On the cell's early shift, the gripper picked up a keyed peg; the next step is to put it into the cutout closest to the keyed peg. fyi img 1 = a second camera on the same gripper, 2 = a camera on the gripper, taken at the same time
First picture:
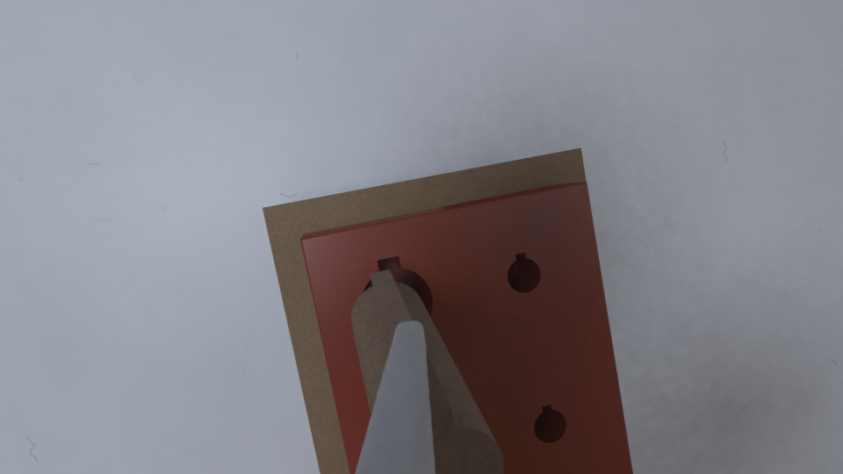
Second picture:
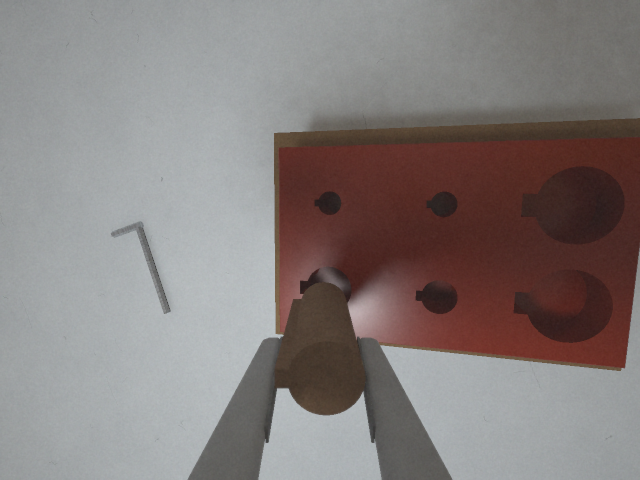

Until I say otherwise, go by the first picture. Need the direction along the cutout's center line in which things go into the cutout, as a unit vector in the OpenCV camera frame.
[-0.17, -0.06, 0.98]
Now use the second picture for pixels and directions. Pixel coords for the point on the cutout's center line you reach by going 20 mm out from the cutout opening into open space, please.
(319, 300)
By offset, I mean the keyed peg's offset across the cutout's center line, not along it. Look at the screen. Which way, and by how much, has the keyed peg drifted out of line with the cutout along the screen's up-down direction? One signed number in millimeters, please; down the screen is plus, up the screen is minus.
+4 mm
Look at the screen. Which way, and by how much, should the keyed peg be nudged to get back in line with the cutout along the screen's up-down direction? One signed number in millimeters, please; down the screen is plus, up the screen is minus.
-4 mm
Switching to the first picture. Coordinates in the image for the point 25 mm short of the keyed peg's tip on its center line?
(403, 357)
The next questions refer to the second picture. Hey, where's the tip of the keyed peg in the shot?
(323, 304)
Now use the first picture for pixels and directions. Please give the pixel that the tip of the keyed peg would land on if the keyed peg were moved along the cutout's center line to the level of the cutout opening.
(383, 308)
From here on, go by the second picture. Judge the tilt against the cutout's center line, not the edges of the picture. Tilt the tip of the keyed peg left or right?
Right
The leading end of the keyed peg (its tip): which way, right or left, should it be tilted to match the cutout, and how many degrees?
Right, 14°
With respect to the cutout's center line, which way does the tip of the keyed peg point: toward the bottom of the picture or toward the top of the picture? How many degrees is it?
0 degrees
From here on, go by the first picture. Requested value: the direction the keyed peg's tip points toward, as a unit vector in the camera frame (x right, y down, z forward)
[-0.22, -0.30, 0.93]
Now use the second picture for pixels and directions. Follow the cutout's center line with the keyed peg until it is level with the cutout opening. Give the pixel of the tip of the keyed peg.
(329, 297)
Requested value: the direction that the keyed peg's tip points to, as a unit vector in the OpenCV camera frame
[0.00, -0.12, 0.99]
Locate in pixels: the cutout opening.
(328, 289)
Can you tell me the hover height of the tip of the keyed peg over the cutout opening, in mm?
12
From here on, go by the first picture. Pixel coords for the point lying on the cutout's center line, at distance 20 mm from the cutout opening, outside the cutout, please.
(406, 317)
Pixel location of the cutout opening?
(397, 304)
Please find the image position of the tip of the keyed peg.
(388, 315)
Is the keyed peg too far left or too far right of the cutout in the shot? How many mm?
Left, 4 mm
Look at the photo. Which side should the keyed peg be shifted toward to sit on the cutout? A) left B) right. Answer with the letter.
B
